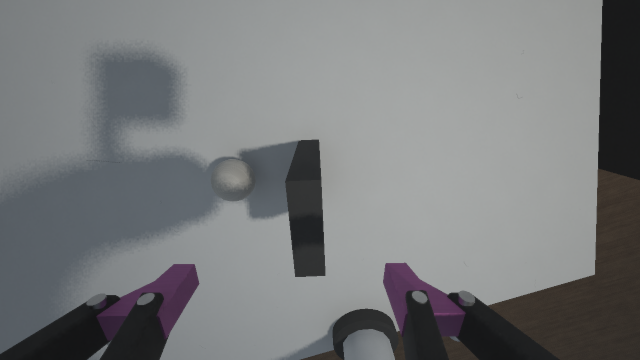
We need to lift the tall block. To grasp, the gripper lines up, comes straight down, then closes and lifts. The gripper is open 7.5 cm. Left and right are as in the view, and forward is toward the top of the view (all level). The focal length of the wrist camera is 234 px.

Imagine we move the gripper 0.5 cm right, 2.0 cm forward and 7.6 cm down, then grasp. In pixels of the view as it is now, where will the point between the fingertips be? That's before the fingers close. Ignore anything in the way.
[308, 167]

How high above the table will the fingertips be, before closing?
8.4 cm

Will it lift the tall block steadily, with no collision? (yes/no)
yes

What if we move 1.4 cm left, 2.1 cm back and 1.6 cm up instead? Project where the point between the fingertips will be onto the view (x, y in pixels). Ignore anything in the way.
[252, 350]

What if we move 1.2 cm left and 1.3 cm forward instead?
[257, 246]

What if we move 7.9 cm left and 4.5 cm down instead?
[161, 218]

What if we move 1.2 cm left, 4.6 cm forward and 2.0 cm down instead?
[261, 148]
